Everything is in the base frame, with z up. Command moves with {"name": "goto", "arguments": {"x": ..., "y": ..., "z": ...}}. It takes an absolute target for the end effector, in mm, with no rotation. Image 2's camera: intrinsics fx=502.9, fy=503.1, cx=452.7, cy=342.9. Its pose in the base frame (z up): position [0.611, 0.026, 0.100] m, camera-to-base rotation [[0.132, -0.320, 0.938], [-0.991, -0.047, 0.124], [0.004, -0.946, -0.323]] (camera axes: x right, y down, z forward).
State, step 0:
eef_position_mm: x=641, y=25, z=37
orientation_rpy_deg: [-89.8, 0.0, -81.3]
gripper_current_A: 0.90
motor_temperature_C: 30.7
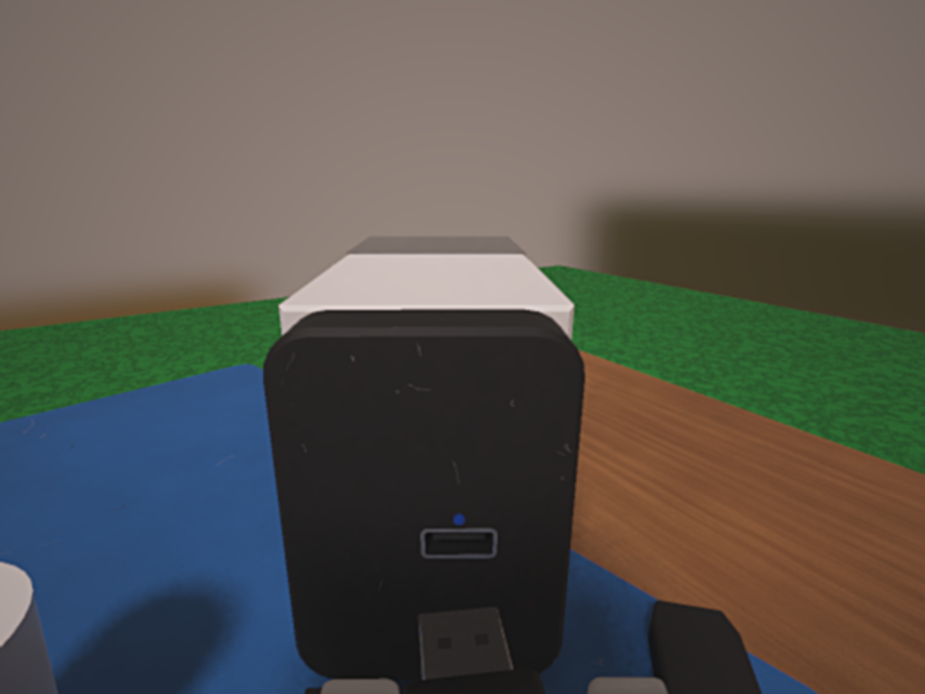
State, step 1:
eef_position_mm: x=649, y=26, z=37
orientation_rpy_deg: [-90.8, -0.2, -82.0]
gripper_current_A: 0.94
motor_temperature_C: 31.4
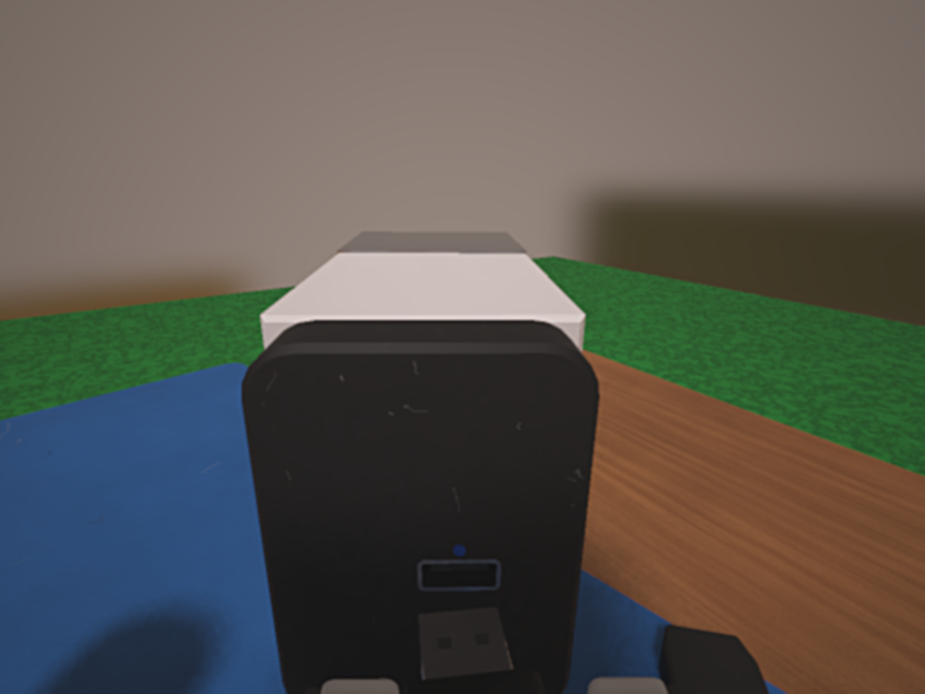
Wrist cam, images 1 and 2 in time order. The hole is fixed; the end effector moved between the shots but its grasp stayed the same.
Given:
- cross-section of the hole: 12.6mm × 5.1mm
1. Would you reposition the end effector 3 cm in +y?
{"name": "goto", "arguments": {"x": 649, "y": 56, "z": 37}}

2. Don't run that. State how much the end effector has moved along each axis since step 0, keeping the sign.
x=8, y=1, z=0

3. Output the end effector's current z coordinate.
37
